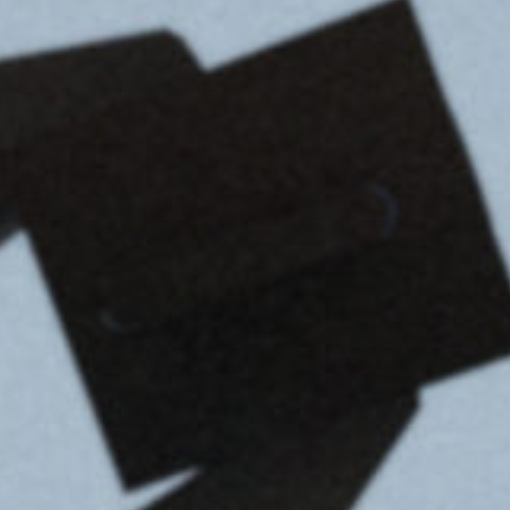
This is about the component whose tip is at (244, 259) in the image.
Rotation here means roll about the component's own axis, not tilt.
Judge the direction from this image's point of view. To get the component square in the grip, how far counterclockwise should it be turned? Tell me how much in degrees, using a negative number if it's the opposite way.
+14

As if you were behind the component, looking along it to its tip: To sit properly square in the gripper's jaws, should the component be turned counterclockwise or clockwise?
clockwise

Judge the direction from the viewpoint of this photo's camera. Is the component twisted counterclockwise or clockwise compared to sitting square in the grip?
clockwise
